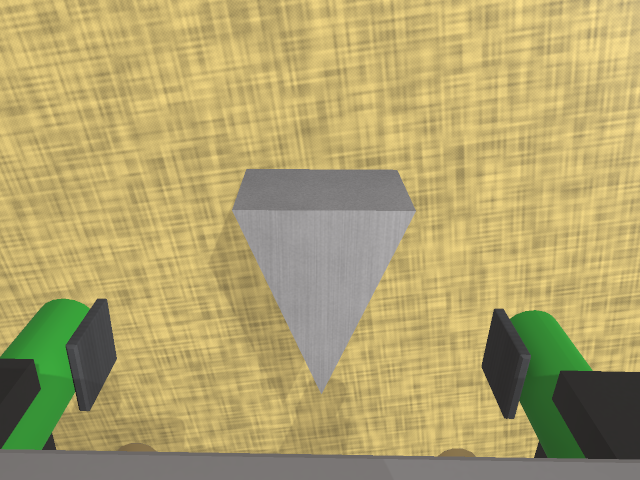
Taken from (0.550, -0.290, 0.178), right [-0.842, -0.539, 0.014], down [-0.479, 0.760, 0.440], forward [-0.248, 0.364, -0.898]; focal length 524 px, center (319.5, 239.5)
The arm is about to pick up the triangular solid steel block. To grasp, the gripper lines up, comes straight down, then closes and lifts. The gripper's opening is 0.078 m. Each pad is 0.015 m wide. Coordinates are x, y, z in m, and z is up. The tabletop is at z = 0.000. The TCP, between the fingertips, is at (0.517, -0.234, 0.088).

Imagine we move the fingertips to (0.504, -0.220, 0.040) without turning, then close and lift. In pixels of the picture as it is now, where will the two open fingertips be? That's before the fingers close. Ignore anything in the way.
(187, 284) and (442, 291)

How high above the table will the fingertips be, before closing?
0.040 m

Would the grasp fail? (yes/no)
yes
